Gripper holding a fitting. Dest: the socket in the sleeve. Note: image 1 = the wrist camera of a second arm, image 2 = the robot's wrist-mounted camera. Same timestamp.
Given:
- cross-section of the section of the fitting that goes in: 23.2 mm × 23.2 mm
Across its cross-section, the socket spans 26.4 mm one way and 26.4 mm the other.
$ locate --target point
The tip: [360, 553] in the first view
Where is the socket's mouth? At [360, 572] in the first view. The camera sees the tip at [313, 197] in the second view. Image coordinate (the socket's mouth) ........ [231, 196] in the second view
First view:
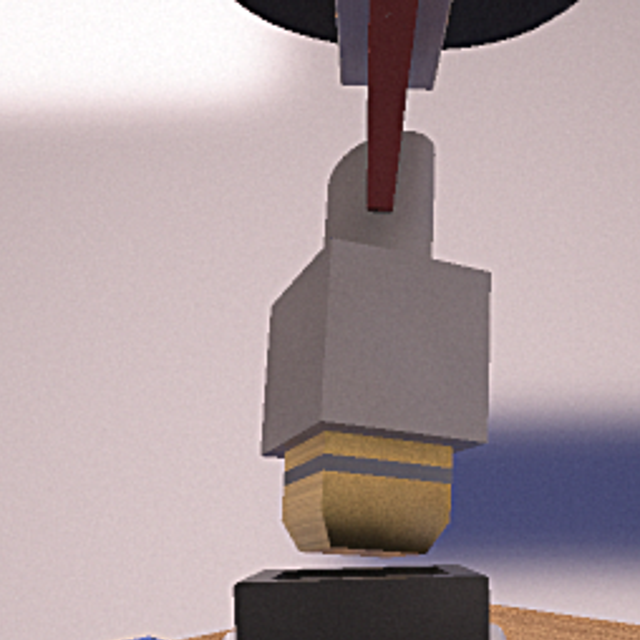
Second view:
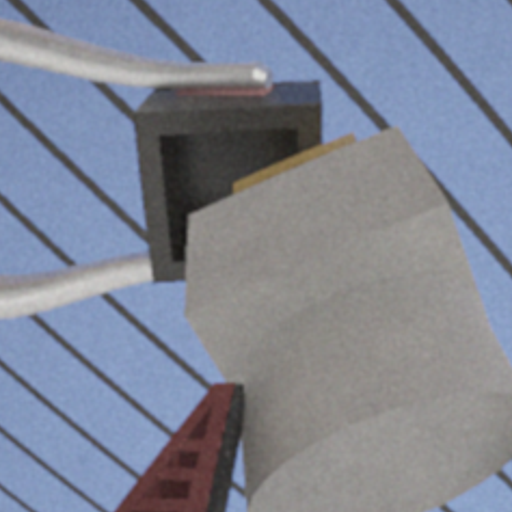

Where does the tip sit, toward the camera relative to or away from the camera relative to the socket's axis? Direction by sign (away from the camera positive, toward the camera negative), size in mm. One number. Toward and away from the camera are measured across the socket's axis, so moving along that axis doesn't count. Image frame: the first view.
15.8
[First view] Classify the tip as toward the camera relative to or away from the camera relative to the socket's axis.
away
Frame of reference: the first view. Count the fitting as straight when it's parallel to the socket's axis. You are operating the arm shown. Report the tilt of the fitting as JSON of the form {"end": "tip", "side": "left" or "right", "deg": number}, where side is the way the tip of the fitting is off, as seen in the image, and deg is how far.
{"end": "tip", "side": "left", "deg": 4}
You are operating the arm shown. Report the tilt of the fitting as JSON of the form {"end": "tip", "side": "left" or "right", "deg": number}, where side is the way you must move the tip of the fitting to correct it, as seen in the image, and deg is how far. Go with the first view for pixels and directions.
{"end": "tip", "side": "right", "deg": 4}
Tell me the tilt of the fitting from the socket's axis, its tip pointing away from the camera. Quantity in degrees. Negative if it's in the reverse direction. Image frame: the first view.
-5
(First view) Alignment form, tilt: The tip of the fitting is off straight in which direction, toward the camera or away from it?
The tip is off straight by 5° toward the camera.
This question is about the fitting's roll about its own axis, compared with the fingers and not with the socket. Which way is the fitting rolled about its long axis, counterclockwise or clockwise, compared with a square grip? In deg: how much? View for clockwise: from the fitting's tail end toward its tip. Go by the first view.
21° counterclockwise
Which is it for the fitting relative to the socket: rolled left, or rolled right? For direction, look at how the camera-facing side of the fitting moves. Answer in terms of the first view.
right
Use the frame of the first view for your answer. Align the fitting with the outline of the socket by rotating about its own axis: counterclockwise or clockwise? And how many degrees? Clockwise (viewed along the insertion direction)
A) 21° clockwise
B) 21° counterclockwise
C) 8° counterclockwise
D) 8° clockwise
A
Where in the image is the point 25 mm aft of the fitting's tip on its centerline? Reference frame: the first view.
[367, 415]
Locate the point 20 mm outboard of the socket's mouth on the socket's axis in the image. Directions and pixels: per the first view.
[357, 446]
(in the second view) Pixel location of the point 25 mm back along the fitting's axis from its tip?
[330, 259]
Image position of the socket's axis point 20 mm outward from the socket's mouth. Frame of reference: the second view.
[222, 236]
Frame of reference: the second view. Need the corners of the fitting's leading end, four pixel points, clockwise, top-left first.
[252, 178], [339, 140], [371, 217], [289, 252]
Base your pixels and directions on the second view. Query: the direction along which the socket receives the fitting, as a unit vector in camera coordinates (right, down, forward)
[-0.12, -0.53, 0.84]
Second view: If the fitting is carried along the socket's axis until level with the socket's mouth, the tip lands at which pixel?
[313, 193]
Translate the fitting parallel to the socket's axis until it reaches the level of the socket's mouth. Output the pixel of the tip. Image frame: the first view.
[361, 567]
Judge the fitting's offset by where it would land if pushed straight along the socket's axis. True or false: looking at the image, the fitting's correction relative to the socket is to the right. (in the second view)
False
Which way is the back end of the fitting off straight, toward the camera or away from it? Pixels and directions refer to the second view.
Away from the camera, by 3°.
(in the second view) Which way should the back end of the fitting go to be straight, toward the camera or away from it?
Toward the camera, by 3°.
